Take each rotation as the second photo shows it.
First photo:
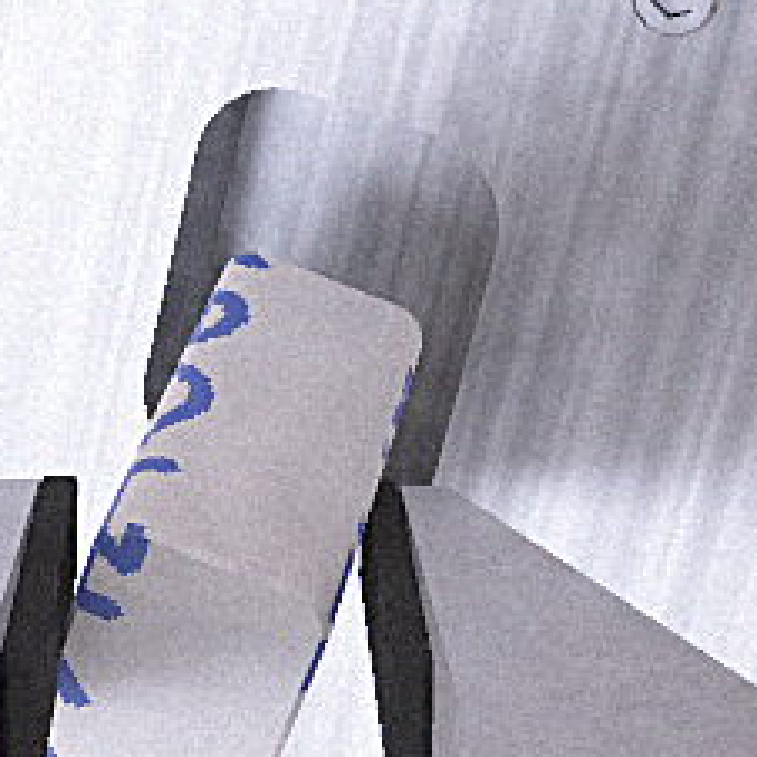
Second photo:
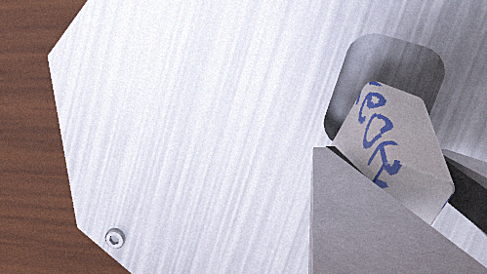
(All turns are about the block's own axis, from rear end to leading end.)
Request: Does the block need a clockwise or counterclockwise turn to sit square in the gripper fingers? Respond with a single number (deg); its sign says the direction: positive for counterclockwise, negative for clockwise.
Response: 16
